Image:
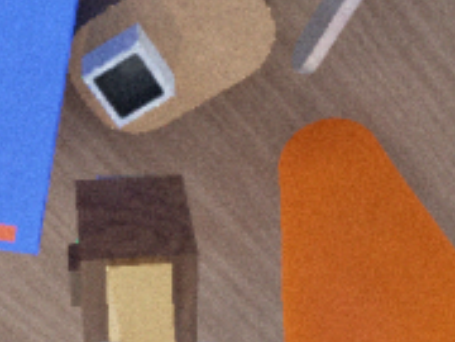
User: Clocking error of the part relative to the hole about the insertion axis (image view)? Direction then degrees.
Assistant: CW 32.1 deg

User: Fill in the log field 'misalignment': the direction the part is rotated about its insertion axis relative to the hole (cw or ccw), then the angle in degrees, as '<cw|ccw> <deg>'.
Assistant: cw 32.1

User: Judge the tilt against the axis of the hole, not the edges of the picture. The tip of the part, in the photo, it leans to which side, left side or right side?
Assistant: left

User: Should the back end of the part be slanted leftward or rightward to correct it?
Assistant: It should be slanted leftward.

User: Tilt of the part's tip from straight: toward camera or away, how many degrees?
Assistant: Toward, 2.4°

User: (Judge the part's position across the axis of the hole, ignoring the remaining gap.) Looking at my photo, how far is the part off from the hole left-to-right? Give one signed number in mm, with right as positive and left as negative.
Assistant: -0.9 mm

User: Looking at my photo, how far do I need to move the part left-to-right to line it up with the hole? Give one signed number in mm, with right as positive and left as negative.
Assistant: +0.9 mm

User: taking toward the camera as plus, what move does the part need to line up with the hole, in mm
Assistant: -1.6 mm
